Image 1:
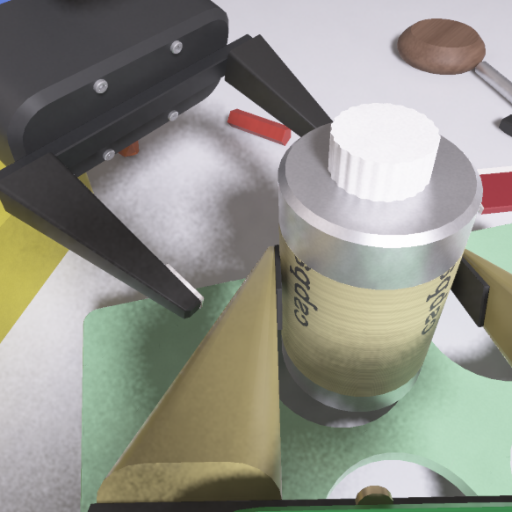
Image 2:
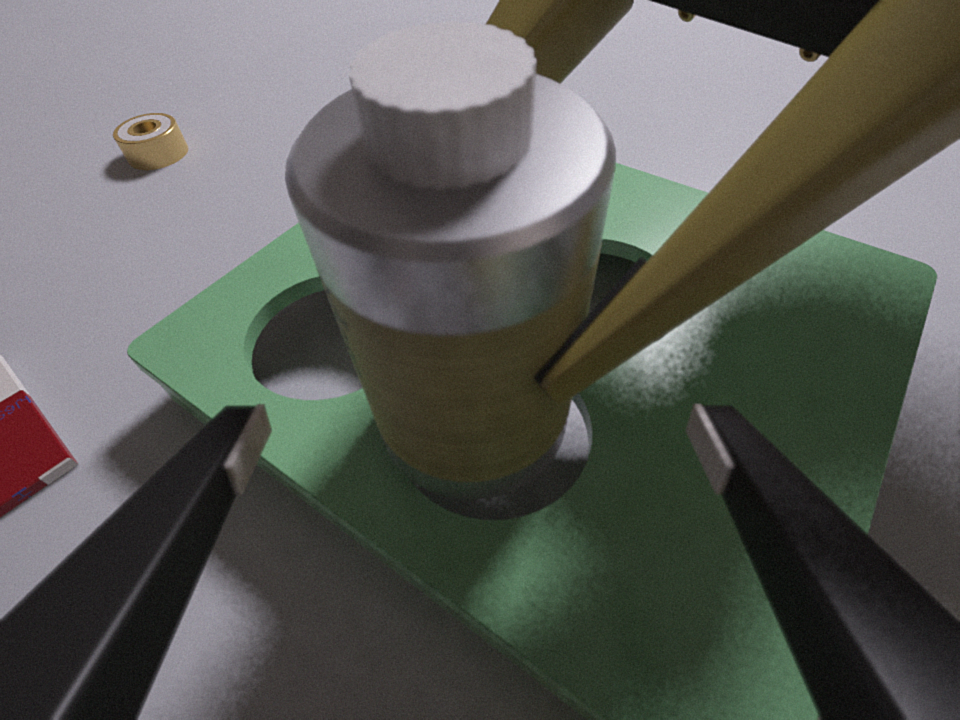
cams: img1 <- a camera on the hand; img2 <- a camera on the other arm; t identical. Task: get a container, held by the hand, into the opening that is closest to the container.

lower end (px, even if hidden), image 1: (350, 346)
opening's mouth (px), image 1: (335, 354)
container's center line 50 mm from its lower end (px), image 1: (363, 263)
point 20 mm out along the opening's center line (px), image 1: (340, 326)
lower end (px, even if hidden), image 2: (473, 414)
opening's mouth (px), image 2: (493, 425)
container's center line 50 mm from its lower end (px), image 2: (463, 300)
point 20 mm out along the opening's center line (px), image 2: (492, 387)
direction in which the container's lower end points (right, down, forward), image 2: [0.04, 0.59, 0.81]
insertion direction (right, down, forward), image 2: [0.03, 0.62, 0.79]
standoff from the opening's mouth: 1.6 mm
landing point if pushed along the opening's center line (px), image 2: (474, 416)
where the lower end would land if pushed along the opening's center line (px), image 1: (350, 348)
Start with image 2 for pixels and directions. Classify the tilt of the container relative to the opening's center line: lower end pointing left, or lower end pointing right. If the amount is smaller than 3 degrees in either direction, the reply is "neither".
neither
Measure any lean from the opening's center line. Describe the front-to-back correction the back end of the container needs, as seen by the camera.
Leaning away from the camera
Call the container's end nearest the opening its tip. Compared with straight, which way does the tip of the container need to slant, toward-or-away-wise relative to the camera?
Toward the camera
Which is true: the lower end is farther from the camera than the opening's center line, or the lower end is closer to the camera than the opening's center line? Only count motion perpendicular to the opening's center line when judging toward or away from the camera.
farther
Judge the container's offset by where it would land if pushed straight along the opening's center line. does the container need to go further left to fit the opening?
no
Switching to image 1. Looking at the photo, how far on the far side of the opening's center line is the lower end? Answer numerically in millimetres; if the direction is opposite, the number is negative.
3.8
